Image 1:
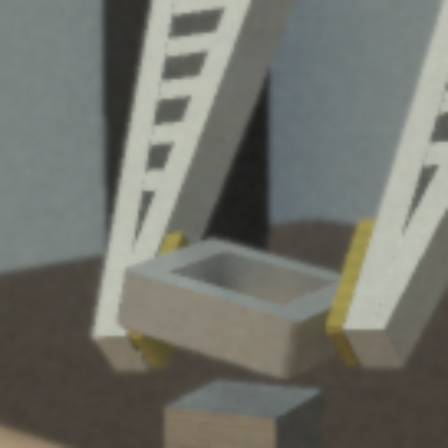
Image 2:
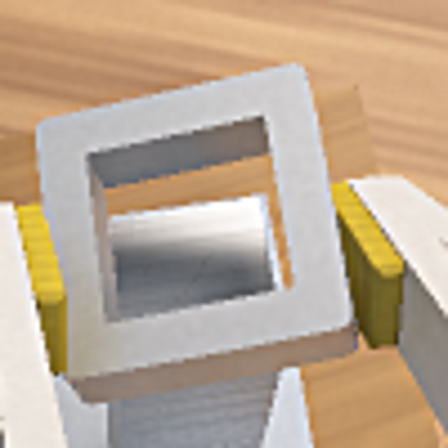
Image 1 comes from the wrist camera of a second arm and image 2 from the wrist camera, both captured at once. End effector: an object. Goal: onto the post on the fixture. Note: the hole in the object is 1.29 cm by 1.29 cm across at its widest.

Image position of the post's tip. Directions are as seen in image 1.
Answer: (244, 398)

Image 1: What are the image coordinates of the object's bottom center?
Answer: (241, 333)

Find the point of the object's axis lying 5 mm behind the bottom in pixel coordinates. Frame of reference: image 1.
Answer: (250, 287)

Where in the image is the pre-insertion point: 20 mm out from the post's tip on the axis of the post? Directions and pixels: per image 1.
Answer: (243, 208)

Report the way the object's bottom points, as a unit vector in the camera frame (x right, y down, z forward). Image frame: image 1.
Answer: [-0.11, 0.91, 0.40]

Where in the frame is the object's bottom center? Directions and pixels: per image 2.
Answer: (202, 252)

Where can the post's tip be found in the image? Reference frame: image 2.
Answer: (191, 284)

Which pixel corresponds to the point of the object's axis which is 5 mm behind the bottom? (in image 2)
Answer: (189, 224)

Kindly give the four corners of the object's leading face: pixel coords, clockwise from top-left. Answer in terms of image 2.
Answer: (55, 157), (314, 100), (361, 355), (81, 408)

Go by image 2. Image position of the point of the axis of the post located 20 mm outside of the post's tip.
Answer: (200, 162)

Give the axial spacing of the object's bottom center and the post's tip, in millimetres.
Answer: 6.9 mm

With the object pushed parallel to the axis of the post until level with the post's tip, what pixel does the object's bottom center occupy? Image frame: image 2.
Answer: (198, 289)

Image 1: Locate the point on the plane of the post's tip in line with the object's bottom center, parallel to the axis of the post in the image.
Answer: (242, 396)

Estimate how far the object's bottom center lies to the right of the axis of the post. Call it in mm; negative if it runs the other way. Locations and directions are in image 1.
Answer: -0.2

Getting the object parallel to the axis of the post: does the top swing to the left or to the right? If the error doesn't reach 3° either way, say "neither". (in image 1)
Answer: Left

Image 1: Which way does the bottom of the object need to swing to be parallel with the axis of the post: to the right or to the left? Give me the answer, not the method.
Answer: Right

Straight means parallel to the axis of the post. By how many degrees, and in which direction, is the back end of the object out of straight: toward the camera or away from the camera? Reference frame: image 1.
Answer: 5°, toward the camera

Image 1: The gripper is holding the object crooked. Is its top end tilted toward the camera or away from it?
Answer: toward
